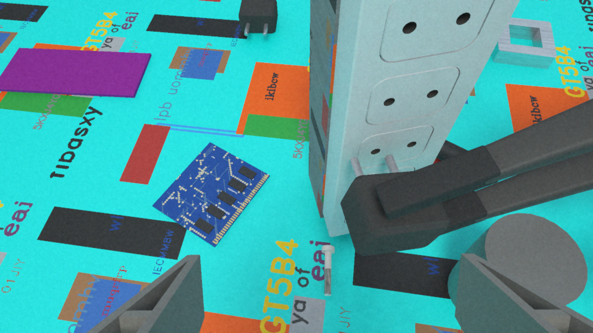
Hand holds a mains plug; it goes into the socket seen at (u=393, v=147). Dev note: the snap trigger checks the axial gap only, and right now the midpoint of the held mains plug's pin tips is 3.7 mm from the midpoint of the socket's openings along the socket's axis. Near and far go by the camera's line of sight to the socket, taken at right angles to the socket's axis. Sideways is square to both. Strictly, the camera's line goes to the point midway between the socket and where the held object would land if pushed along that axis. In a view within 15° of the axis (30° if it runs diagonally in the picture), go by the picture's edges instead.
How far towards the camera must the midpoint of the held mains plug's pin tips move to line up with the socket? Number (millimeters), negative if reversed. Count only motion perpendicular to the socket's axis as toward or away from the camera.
-6
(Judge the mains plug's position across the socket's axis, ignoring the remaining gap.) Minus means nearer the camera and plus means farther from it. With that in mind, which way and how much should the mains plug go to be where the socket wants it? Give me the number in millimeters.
+6 mm
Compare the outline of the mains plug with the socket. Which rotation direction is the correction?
Counterclockwise
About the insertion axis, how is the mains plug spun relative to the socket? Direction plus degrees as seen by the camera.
CW 13°
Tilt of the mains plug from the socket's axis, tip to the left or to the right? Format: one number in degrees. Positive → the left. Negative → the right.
0
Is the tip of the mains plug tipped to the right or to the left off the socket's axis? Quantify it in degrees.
0°
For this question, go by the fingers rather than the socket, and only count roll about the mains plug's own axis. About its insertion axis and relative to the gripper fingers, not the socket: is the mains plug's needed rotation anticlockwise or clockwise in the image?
anticlockwise
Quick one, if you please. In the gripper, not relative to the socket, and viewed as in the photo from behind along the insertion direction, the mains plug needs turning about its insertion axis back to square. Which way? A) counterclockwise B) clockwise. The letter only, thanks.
A
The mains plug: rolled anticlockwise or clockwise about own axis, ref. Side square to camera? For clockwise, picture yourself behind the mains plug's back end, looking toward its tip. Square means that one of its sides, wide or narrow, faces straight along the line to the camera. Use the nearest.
clockwise
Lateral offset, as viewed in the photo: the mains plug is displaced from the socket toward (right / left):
Left
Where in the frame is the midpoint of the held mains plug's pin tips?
(370, 157)
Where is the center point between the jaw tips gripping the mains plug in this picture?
(388, 221)
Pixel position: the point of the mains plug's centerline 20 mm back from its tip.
(384, 192)
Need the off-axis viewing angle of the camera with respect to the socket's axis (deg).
61
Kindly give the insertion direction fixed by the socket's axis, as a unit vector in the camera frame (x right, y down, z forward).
[-0.21, -0.83, 0.52]
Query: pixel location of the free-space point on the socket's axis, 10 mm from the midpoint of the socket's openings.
(400, 164)
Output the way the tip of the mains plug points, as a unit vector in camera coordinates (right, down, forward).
[-0.21, -0.82, 0.53]
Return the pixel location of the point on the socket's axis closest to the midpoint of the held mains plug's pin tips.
(396, 153)
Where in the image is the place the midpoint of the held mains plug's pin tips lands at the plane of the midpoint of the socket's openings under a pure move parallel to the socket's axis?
(368, 151)
